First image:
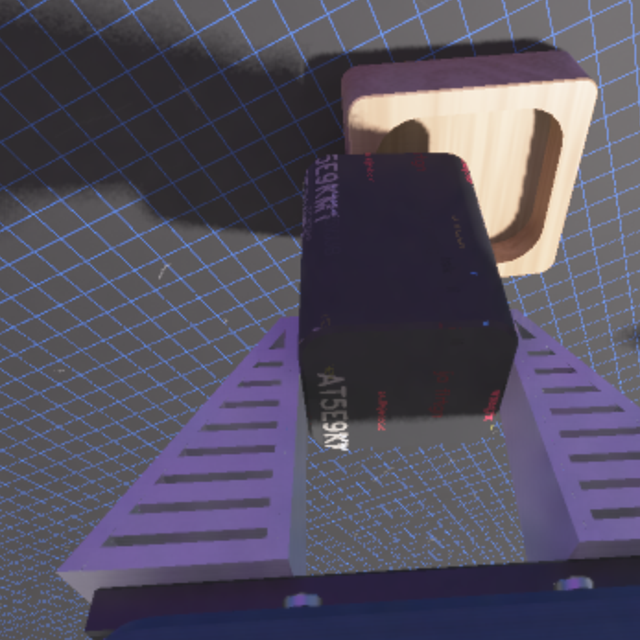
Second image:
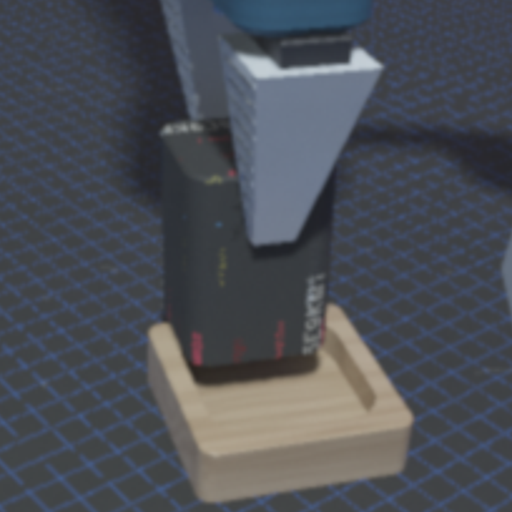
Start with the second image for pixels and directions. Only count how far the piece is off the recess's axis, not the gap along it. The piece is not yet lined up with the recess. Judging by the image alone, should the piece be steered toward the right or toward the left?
Toward the right
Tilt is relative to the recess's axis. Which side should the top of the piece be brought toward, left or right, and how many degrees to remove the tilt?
Right, 3°
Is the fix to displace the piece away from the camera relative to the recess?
No
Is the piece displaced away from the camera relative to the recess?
Yes
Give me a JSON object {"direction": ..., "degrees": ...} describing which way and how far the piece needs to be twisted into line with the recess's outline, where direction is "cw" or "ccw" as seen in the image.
{"direction": "ccw", "degrees": 2}
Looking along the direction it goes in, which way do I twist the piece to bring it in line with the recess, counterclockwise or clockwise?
Twist it 2° counterclockwise.
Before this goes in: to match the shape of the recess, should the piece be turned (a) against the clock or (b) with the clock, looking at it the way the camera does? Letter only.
a
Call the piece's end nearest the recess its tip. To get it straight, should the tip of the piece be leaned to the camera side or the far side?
Lean it 4° to the far side.
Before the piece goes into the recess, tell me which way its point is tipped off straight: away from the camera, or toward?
Toward
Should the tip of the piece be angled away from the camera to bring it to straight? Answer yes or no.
yes
